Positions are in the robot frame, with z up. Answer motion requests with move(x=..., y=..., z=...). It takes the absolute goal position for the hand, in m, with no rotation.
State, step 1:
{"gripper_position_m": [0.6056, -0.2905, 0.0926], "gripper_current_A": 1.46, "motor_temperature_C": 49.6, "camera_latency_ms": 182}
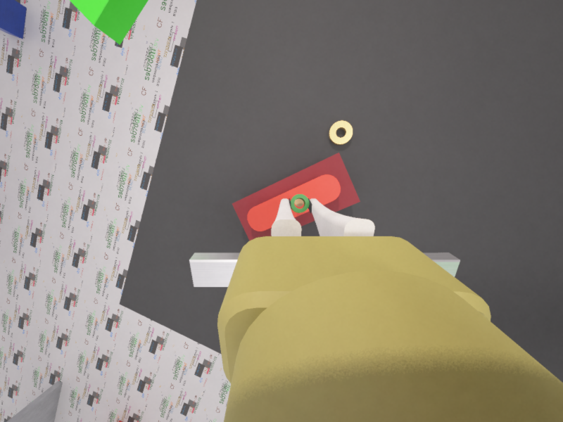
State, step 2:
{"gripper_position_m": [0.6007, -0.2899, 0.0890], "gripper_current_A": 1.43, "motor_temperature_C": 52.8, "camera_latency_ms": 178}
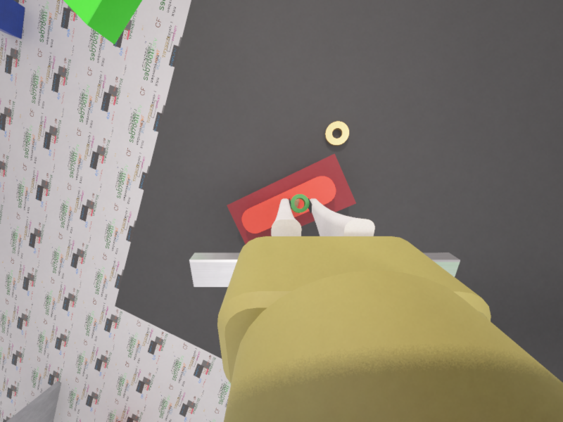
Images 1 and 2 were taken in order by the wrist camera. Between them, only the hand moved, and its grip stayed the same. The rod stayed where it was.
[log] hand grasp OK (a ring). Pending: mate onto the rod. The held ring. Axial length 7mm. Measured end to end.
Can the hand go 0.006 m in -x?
move(x=0.5947, y=-0.2899, z=0.0890)
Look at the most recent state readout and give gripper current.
1.43 A
